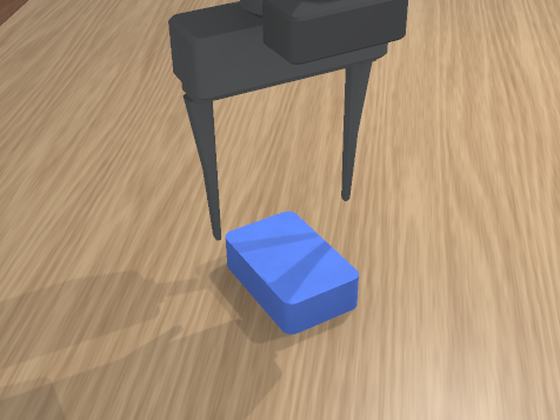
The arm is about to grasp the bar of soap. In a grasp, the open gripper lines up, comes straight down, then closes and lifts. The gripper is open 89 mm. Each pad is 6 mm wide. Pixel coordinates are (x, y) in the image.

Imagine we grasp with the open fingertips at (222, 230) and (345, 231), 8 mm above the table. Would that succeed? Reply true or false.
false
